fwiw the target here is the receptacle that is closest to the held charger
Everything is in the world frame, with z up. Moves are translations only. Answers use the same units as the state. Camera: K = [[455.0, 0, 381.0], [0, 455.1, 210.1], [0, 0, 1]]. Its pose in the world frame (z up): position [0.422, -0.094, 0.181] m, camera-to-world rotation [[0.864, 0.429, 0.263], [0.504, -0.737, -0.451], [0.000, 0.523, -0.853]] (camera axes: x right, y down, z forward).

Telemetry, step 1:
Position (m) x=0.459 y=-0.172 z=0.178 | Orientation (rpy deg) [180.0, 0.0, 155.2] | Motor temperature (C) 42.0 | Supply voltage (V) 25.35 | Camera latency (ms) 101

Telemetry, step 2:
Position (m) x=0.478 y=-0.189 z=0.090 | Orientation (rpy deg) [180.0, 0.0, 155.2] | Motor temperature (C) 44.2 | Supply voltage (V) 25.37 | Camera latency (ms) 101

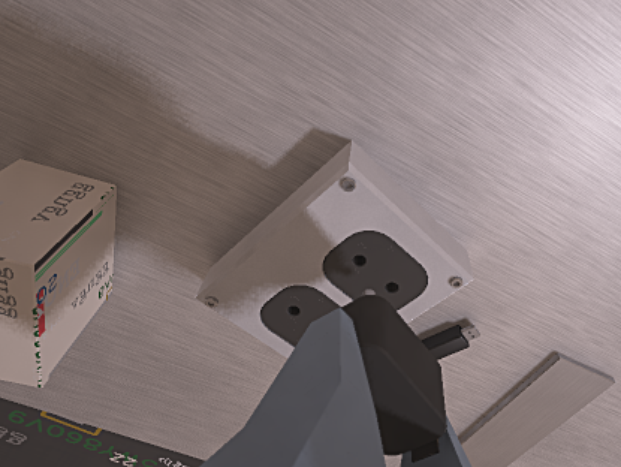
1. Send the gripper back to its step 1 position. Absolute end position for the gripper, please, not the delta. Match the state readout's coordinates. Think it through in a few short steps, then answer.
Now at x=0.478 y=-0.189 z=0.090
Move by x=-0.019 y=0.017 z=0.088
x: 0.478 - 0.019 = 0.459
y: -0.189 + 0.017 = -0.172
z: 0.090 + 0.088 = 0.178
=> x=0.459 y=-0.172 z=0.178
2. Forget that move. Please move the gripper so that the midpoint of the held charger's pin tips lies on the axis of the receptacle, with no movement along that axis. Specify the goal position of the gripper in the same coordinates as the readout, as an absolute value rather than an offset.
x=0.477 y=-0.194 z=0.090
